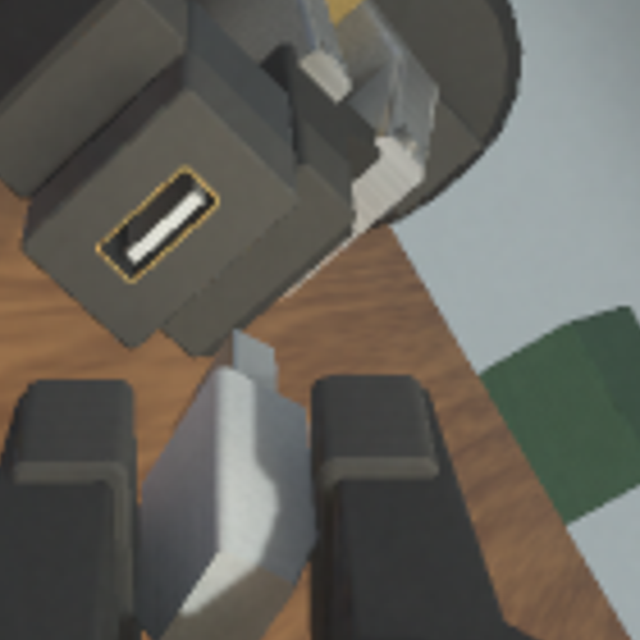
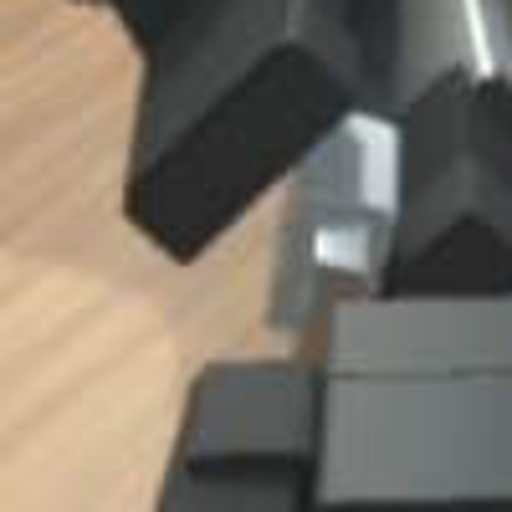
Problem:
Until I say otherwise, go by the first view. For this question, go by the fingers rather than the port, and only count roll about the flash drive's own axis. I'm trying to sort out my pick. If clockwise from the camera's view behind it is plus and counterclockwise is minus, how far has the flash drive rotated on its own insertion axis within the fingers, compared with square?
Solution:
30°
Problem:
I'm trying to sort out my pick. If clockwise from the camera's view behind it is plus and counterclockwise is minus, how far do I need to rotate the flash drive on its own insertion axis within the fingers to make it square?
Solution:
-30°
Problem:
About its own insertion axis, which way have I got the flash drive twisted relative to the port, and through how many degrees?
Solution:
Counterclockwise, through 17 degrees.
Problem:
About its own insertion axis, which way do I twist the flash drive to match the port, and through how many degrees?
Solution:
Clockwise, through 17 degrees.
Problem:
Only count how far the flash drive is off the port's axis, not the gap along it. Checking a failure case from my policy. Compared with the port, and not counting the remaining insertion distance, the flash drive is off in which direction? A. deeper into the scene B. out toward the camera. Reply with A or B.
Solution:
A
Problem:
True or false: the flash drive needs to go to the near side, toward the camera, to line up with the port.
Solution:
True
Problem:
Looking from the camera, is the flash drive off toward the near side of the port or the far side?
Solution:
Far side
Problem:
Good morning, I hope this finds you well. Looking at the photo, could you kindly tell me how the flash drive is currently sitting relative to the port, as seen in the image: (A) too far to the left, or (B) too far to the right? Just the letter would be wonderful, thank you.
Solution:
B
